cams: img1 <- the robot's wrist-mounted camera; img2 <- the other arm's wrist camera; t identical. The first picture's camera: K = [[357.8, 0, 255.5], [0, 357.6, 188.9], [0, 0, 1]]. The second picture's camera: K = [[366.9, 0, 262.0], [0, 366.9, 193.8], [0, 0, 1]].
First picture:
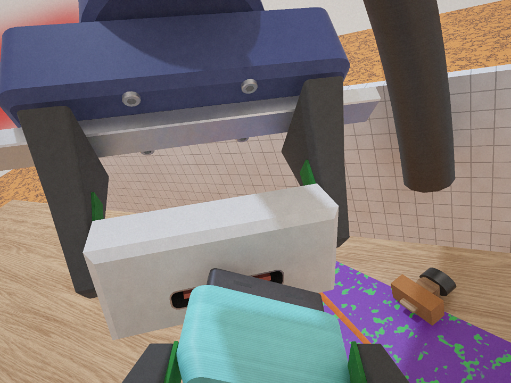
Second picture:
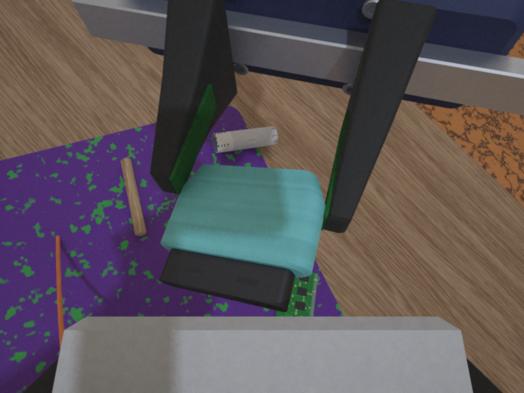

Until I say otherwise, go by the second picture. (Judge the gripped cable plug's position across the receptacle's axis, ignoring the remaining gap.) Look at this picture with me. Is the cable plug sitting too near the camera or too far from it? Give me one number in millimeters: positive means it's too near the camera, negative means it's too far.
+2.0 mm

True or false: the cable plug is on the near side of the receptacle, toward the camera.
True

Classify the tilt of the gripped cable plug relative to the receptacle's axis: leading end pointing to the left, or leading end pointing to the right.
left

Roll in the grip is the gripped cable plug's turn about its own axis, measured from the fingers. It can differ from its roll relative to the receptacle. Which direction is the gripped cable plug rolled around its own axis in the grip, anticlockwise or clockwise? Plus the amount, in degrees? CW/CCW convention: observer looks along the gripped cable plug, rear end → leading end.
18.2° clockwise

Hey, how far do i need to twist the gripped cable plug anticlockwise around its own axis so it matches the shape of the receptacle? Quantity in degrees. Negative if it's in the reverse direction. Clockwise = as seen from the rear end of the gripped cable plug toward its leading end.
20.3

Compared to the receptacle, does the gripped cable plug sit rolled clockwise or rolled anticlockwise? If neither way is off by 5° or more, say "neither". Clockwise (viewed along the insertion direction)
clockwise

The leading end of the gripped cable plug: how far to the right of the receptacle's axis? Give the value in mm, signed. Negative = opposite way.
-8.5

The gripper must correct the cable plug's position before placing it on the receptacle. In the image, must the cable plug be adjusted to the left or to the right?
To the right

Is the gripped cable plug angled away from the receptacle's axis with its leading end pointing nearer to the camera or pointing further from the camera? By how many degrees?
0.8° nearer
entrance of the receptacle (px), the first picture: (228, 289)
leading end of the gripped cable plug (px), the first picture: (265, 287)
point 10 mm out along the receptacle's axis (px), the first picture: (236, 318)
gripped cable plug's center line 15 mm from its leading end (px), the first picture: (265, 339)
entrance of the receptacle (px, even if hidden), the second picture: (261, 321)
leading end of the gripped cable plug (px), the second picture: (218, 295)
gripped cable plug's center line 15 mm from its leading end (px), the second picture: (240, 226)
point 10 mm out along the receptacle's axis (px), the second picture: (261, 271)
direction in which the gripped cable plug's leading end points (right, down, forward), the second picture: [-0.26, 0.88, -0.39]
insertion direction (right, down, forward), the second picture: [0.00, 0.93, -0.38]
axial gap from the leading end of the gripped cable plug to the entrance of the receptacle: 4.8 mm
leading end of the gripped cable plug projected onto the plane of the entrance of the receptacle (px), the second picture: (217, 321)
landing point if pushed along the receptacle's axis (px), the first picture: (260, 274)
